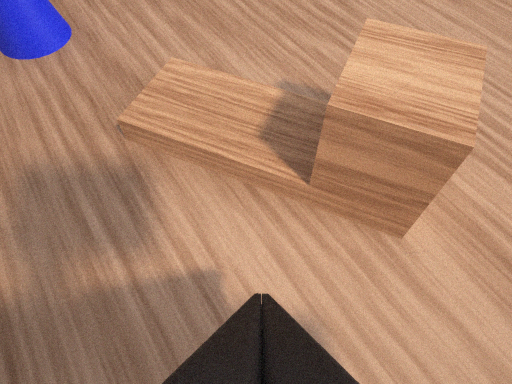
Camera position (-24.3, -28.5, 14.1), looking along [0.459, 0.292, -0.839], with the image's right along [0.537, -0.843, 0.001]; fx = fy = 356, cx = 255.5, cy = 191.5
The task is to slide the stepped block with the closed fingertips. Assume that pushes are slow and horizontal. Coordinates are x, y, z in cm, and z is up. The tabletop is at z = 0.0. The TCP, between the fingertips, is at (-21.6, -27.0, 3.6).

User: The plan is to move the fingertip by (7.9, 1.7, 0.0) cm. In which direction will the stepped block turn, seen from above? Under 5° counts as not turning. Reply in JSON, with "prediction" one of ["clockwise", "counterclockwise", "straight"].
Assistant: {"prediction": "straight"}
